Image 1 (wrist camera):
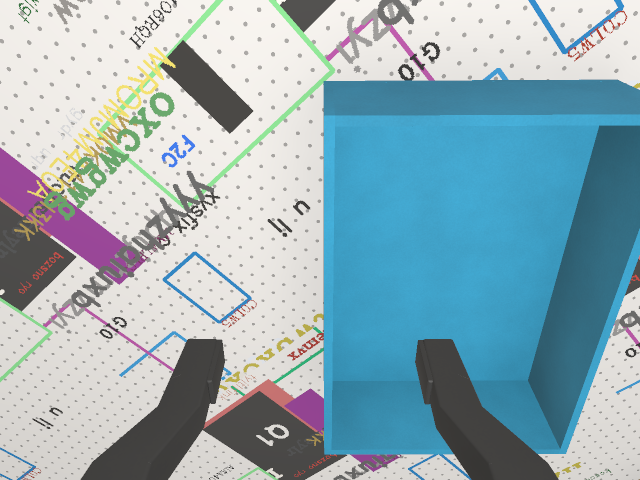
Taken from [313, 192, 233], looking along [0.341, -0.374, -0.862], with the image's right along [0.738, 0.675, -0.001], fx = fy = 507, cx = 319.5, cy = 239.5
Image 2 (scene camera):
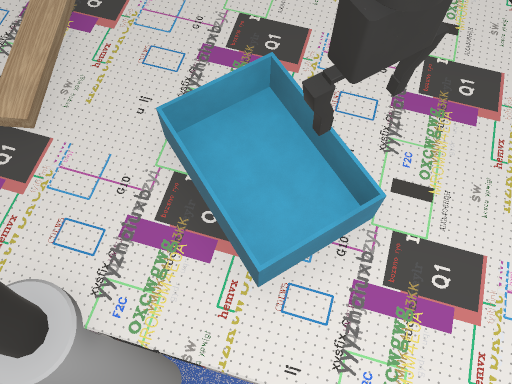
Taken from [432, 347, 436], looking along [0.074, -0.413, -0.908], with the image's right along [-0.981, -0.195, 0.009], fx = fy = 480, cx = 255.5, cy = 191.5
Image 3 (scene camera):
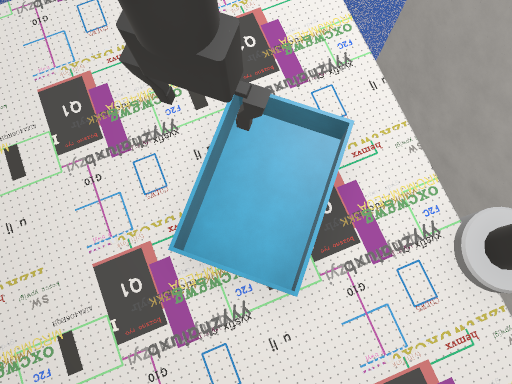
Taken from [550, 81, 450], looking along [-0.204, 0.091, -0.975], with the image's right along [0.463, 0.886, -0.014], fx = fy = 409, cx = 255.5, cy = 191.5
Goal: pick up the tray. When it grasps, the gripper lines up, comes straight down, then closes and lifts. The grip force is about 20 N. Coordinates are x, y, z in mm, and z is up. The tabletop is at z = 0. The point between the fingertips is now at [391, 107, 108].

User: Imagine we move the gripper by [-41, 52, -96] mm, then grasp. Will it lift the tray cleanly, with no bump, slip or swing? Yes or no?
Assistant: No

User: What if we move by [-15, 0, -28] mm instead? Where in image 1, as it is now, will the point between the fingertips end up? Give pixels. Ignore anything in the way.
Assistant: [289, 276]

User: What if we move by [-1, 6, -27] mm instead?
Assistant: [330, 289]
